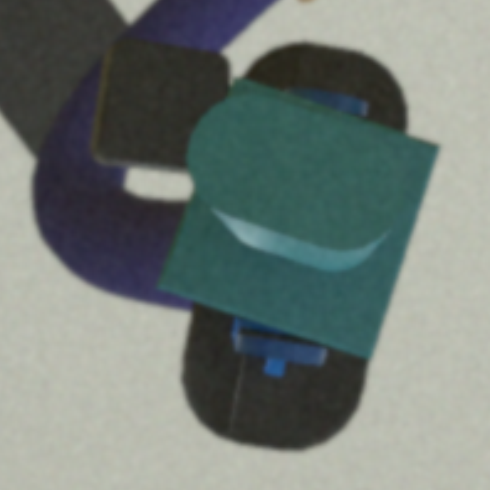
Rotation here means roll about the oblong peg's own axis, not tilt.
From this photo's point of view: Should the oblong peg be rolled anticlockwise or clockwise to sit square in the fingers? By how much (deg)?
Anticlockwise, 8.9°

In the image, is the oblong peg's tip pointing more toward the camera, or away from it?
Toward
